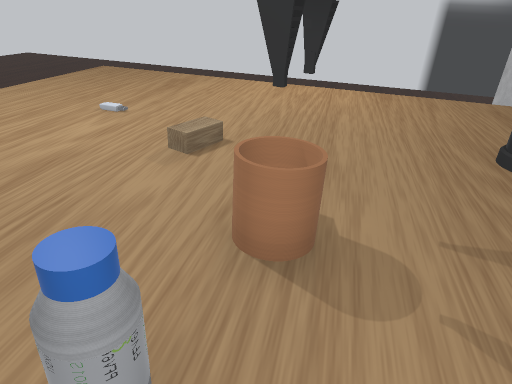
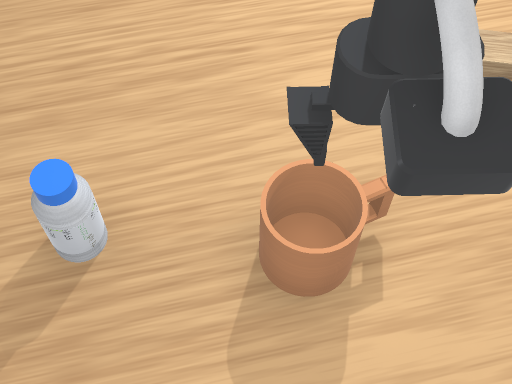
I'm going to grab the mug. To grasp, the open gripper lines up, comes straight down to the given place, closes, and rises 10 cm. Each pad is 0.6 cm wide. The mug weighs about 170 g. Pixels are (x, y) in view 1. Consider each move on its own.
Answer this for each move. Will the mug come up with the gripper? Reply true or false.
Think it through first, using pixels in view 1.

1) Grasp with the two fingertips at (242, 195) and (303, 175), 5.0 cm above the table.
Way in: a finger hits the mug at (315, 145).
Answer: false

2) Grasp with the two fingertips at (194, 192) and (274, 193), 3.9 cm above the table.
Way in: clear.
The fingers overlap it by 3.7 cm from their tips.
Width at the pads: 0.3 cm
Once gripped, the pads press on it head-on.
Weight: about 170 g
Center of mass: (276, 198), 3.4 cm horizontally from the middle of where it's gripped
The pads can hold that.
Answer: true

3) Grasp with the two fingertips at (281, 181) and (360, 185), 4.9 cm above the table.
Way in: clear.
The fingers overlap it by 2.7 cm from their tips.
Width at the pads: 0.3 cm
Once gripped, the pads press on it about 10° from head-on.
Weight: about 170 g
Center of mass: (276, 198), 3.3 cm horizontally from the middle of where it's gripped
The pads can hold that.
Answer: true

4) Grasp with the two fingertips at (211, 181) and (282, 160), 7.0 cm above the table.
Way in: clear.
The fingers overlap it by 0.6 cm from their tips.
Width at the pads: 0.3 cm
Once gripped, the pads press on it about 10° from head-on.
Weight: about 170 g
Center of mass: (276, 198), 3.8 cm horizontally from the middle of where it's gripped
The pads can hold that.
Answer: true

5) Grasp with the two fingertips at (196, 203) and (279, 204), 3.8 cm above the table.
Way in: clear.
The fingers overlap it by 3.9 cm from their tips.
Width at the pads: 0.8 cm
Once gripped, the pads press on it about 5° from head-on.
Weight: about 170 g
Center of mass: (276, 198), 3.7 cm horizontally from the middle of where it's gripped
The pads can hold that.
Answer: true
